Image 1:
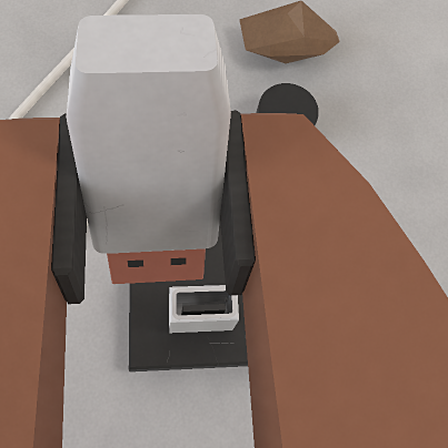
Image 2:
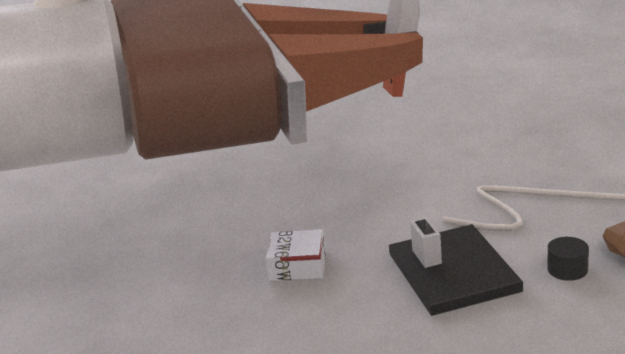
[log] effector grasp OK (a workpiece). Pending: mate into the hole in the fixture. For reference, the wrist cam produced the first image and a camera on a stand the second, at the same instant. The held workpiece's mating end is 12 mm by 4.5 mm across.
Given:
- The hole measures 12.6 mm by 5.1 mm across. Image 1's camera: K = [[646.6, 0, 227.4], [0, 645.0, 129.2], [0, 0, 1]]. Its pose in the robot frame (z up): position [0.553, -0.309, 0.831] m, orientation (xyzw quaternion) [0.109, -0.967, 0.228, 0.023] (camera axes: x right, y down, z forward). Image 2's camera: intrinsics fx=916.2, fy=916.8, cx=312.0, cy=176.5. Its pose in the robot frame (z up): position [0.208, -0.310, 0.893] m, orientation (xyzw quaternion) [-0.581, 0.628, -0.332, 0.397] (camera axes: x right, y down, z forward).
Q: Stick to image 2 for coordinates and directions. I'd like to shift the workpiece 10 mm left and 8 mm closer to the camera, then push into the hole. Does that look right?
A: Not yet. That move goes the wrong way. Swing the workpiece's upper end 12° left and 5° closer to the camera, pivoting on its leading end. Move the workpiece 10 mm right and 8 mm closer to the camera. Then slide it straight in.
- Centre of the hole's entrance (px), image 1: (204, 302)
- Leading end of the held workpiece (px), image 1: (157, 267)
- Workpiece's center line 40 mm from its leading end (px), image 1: (147, 52)
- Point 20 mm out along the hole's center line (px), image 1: (210, 283)
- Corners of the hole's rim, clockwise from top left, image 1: (175, 292), (231, 290), (232, 313), (176, 315)
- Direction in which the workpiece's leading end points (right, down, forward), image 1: [-0.06, 0.62, 0.78]
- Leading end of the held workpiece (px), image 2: (392, 92)
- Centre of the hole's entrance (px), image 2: (424, 227)
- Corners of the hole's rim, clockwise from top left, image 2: (414, 221), (425, 219), (435, 232), (424, 235)
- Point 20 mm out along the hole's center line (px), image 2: (422, 186)
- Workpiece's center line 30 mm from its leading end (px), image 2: (402, 20)
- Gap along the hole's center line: 61 mm
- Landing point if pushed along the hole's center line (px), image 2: (402, 219)
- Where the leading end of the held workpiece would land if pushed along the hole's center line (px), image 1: (158, 335)

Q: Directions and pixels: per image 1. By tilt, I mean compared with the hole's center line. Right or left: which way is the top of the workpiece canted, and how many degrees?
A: Left, 2 degrees

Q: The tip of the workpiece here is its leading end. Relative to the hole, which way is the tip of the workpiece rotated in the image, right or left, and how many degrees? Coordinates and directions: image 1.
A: Right, 2 degrees
